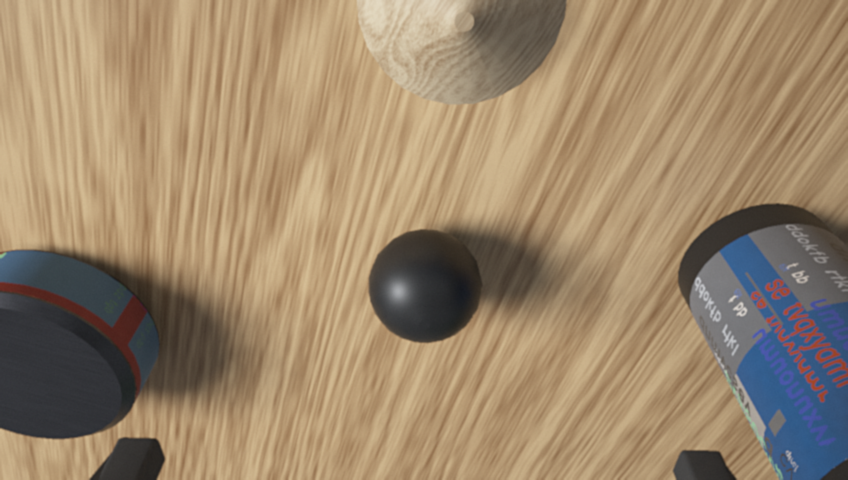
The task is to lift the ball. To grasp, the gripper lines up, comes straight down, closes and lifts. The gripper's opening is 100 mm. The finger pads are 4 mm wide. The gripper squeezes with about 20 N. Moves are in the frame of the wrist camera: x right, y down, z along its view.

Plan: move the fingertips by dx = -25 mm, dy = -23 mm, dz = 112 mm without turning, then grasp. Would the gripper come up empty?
No
